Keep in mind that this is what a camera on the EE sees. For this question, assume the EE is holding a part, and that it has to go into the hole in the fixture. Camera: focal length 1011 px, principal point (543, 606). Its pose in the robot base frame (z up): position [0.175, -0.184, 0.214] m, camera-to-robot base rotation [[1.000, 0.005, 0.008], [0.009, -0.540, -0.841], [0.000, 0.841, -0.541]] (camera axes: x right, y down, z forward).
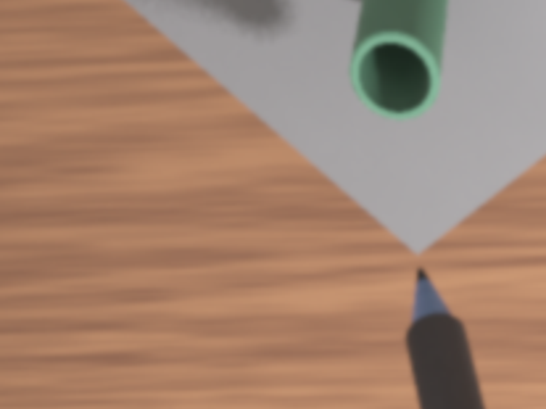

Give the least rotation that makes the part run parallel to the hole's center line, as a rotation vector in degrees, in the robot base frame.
[-3, -13, 0]
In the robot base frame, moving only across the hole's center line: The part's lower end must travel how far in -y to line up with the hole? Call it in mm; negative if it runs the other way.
-18.1
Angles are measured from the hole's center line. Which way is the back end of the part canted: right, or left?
It's canted right.
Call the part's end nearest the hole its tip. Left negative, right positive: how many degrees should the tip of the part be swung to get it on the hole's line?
13°
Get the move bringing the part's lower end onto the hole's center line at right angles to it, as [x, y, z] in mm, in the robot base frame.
[-4.2, 18.1, 0.0]
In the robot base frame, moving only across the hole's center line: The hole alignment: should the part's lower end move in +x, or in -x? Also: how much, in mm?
4.2 mm -x
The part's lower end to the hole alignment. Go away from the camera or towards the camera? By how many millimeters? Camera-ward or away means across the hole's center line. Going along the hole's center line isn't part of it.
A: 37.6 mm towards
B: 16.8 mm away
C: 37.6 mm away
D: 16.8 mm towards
D
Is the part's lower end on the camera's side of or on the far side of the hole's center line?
far side
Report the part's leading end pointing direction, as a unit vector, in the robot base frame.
[-0.22, 0.05, -0.97]
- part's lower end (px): (420, 269)
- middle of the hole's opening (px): (394, 78)
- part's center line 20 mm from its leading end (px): (440, 356)
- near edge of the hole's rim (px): (398, 42)
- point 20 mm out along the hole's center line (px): (384, 150)
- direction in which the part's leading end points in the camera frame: [-0.22, -0.85, 0.49]
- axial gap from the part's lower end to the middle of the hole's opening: 25.4 mm
